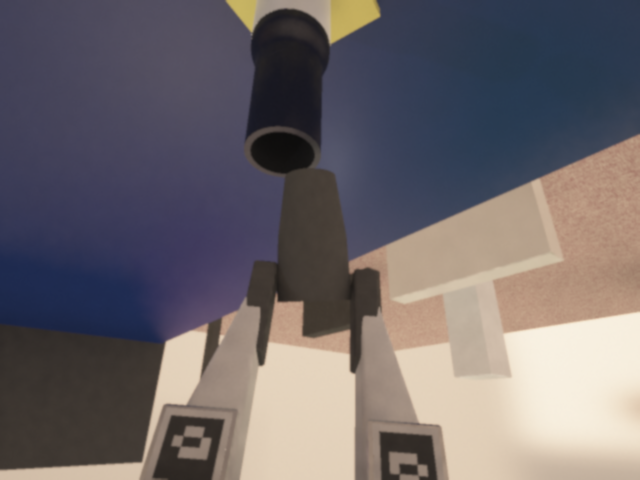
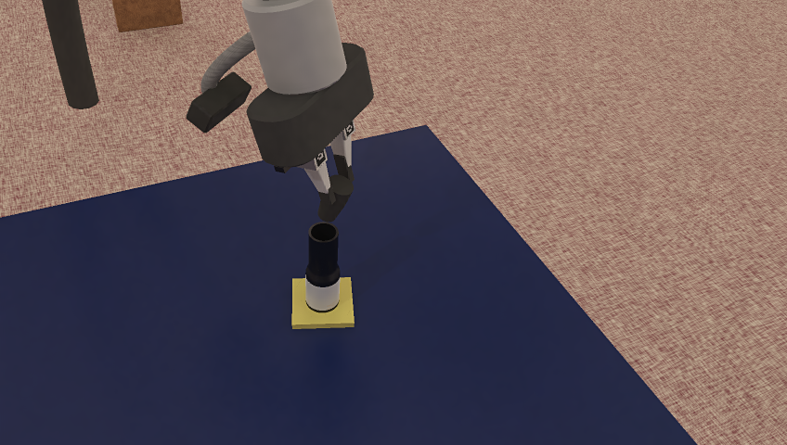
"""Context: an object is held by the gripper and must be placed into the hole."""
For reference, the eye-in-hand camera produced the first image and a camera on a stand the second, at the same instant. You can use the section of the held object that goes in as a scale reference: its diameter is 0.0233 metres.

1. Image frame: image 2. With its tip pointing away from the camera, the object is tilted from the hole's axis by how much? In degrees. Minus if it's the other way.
6

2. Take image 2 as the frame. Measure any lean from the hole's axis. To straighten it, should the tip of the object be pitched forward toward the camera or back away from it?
The tip should be pitched forward toward the camera.

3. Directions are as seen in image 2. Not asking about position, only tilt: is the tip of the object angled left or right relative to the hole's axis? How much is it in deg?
Left, 16 degrees

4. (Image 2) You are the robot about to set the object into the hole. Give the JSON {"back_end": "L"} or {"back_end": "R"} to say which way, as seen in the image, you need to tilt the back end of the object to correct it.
{"back_end": "L"}

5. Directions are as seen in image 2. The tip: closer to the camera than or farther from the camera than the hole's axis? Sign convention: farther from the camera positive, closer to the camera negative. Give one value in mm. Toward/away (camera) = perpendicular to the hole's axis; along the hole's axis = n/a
10.6

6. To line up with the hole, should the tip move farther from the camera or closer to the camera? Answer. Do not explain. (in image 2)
Closer

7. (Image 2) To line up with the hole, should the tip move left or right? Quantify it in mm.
Left, 2.7 mm

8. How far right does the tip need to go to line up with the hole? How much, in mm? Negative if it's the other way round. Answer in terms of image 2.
-2.7
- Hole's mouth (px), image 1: (282,154)
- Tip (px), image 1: (310,177)
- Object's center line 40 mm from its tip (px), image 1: (314,293)
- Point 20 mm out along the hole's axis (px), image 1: (279,200)
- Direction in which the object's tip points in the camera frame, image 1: [-0.04, -0.99, 0.15]
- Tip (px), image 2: (326,214)
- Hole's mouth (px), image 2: (323,232)
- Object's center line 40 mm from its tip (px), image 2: (339,186)
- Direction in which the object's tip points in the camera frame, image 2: [-0.36, 0.63, 0.69]
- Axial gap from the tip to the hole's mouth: 12.2 mm
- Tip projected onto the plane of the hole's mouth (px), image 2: (326,224)
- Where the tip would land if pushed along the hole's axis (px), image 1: (311,149)
